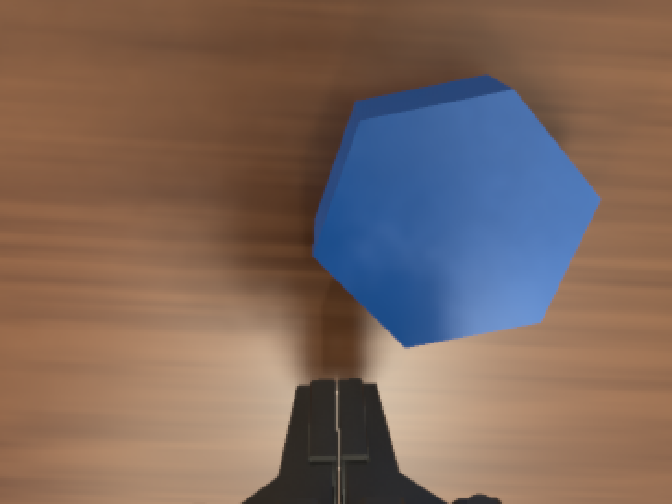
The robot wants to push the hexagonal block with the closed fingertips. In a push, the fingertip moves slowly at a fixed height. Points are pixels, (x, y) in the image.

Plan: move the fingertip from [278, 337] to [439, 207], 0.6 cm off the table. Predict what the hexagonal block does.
It slides along with almost no turn.
